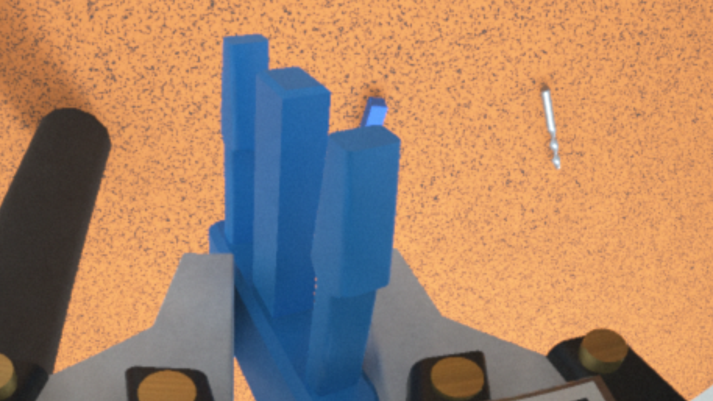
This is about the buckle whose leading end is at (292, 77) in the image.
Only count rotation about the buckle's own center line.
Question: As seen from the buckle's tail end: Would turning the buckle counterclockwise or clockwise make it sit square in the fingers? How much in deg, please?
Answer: Counterclockwise, 18°
